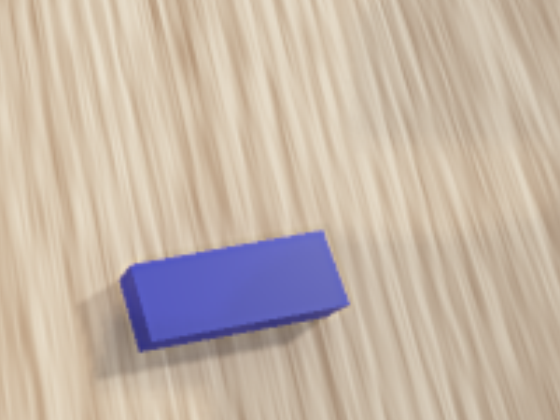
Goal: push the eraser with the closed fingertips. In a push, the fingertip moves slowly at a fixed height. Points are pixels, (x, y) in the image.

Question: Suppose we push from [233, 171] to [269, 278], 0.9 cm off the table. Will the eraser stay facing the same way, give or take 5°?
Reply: No
